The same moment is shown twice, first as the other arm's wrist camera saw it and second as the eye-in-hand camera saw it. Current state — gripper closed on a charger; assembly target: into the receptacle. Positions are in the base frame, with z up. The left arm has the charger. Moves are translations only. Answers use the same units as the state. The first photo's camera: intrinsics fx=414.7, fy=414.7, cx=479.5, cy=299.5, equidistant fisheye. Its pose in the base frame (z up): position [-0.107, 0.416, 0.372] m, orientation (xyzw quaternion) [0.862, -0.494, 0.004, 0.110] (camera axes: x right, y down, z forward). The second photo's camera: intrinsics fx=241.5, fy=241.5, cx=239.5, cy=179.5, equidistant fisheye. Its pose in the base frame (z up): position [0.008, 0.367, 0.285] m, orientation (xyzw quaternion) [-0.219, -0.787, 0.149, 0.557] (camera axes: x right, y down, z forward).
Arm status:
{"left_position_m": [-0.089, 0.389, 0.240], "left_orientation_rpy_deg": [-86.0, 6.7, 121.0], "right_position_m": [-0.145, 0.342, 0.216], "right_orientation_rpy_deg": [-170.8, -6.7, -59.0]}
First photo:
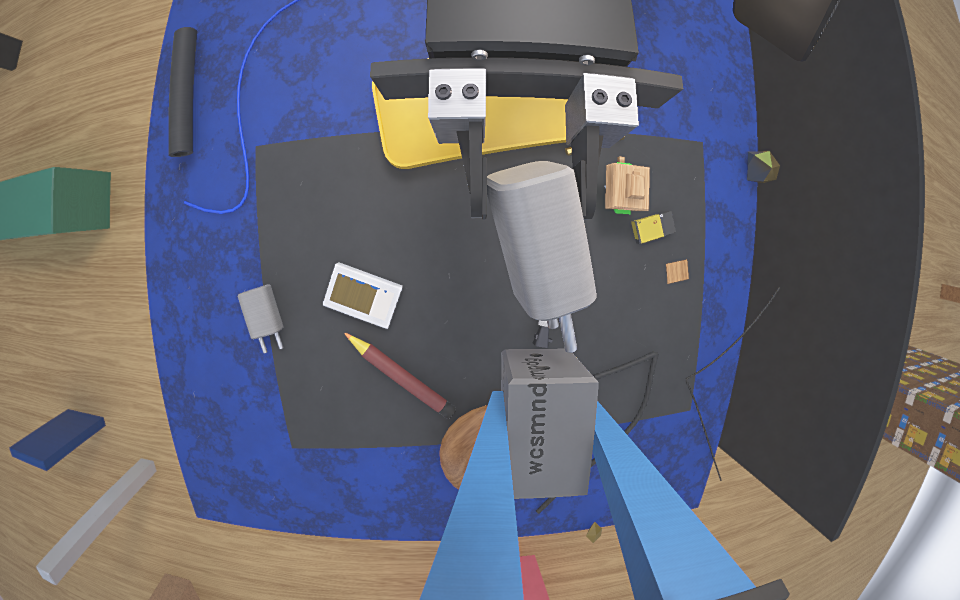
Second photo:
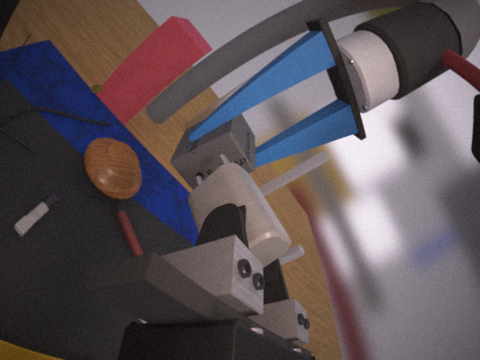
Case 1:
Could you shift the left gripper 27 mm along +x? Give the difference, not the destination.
[0.027, 0.000, 0.000]
